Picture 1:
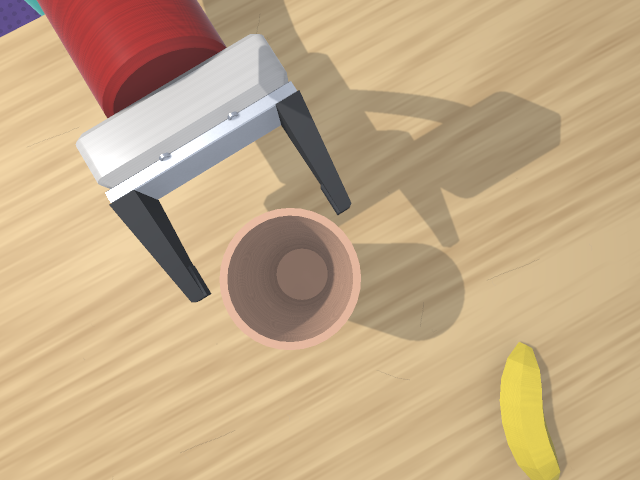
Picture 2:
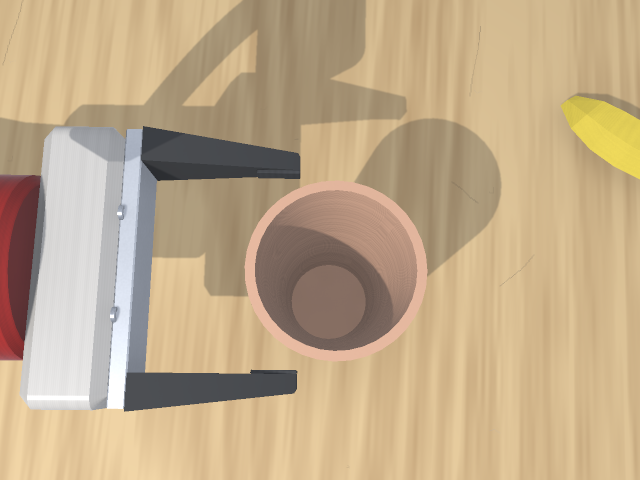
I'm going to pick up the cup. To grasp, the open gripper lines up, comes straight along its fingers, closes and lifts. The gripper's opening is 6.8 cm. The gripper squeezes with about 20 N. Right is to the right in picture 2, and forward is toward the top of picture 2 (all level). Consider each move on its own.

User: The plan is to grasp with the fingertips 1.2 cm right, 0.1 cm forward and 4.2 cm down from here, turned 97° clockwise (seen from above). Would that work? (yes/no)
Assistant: yes

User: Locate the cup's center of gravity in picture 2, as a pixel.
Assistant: (331, 288)

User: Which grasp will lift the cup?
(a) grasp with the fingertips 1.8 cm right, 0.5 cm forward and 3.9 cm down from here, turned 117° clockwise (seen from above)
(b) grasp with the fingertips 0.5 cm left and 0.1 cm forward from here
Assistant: (a)

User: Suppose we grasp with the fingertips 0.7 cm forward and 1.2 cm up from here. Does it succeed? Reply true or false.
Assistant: false

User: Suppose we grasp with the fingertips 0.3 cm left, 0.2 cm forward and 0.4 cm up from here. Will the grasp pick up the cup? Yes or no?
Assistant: No

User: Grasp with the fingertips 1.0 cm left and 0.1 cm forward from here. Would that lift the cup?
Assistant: No

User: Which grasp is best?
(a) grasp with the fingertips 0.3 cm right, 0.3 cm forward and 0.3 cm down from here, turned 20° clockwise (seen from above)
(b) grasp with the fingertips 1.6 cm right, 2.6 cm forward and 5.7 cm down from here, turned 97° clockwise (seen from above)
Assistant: (a)
